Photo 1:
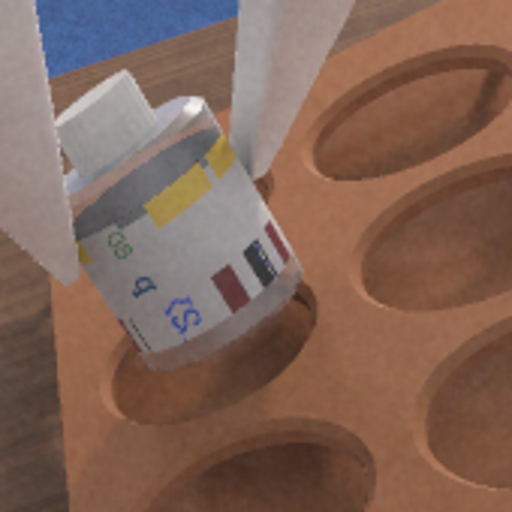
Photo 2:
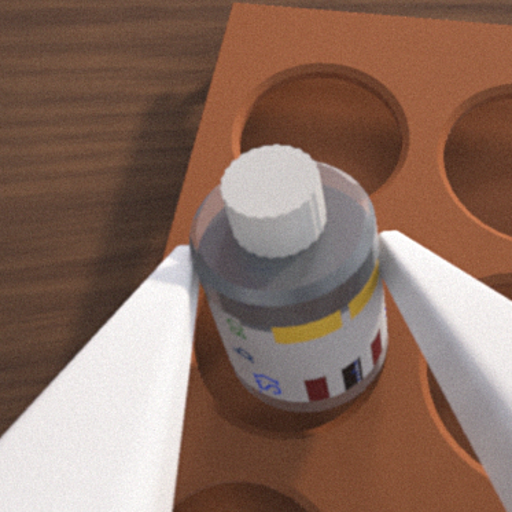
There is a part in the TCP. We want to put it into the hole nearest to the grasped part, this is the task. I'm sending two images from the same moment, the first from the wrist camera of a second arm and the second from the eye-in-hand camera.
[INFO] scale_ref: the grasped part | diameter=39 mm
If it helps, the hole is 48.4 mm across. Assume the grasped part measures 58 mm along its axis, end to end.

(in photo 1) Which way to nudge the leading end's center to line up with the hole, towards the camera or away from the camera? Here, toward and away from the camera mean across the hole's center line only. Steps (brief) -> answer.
Photo 1: leading end at (226, 323), hole at (204, 346)
Photo 2: leading end at (307, 340), hole at (283, 331)
Let g be the gap along the axis, d the offset away from photo 1's camera, and s the offset to the right in photo 1
s ≈ 6.4 mm
In photo 1 it looks 2.4 mm out along the axis: 0.84 g + 0.54 d - 0.01 s = 2.4
In photo 2 it looks -3.2 mm out along the axis: 0.29 g + 0.93 d - 0.24 s = -3.2
Solving: g = 5.1 mm, d = -3.4 mm
=> Away

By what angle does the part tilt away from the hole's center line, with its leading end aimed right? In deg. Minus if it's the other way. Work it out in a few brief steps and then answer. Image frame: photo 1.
Leading end at (226, 323)
50 mm back along its center line: (108, 132)
If it were straight, that would be at (141, 132)
The difference has a component of 30.1 px left
At about 5.07 px/mm, that's 30.1 / 5.07 = 5.9 mm
Its back end leans asin(5.9 / 50) = 7° that way, so its leading end points right
=> 7

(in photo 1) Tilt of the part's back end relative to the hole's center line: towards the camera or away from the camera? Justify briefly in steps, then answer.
If it were straight, the part would be seen about 58° from end-on
It's seen about 73° from end-on
Its back end leans 73 - 58 = 15° away from the camera, so its leading end points towards the camera
=> Away

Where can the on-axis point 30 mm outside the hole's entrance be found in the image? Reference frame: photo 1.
(155, 240)

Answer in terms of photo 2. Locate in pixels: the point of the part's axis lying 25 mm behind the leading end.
(293, 280)

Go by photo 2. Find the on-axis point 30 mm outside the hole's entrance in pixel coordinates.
(276, 291)

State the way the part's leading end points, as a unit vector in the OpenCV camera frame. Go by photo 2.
[0.21, 0.72, 0.66]

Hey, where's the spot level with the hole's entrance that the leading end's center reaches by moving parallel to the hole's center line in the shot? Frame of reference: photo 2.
(308, 346)

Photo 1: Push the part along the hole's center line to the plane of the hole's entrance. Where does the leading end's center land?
(234, 340)
